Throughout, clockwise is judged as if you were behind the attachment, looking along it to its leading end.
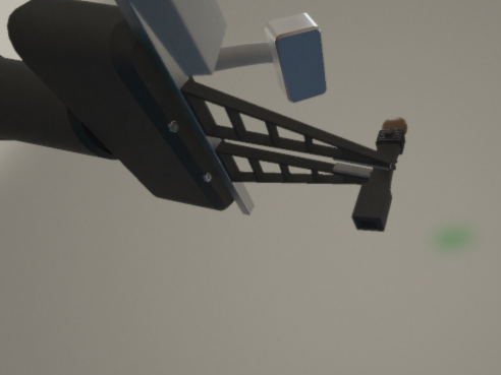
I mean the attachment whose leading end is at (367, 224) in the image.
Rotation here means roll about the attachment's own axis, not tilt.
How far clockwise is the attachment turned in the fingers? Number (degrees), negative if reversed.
14

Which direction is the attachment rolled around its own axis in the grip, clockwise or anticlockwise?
clockwise
